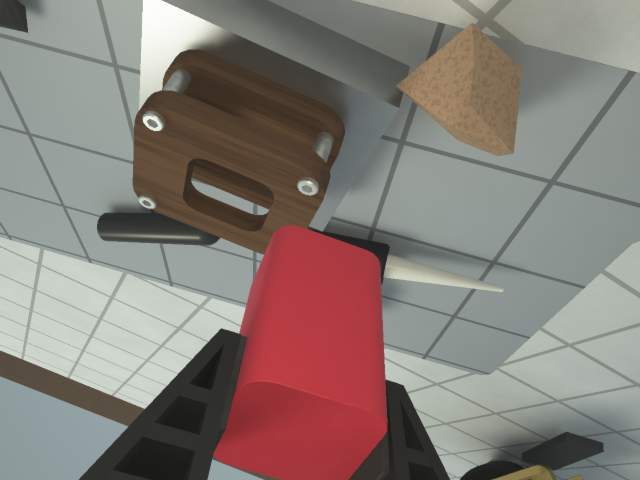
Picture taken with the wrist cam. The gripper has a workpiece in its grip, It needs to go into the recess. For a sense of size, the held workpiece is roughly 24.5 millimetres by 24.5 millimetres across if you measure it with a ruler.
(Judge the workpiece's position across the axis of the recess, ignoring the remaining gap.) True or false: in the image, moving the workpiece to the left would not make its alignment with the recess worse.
True

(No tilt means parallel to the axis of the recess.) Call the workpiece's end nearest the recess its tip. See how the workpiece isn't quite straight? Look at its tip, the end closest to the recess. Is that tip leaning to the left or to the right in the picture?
Left

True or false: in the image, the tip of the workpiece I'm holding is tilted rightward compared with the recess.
False

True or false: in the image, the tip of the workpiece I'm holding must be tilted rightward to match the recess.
True

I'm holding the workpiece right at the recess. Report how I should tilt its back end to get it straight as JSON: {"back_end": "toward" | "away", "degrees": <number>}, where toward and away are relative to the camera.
{"back_end": "away", "degrees": 21}

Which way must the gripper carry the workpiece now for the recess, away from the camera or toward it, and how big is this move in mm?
Away from the camera, 28 mm.

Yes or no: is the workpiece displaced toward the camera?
Yes
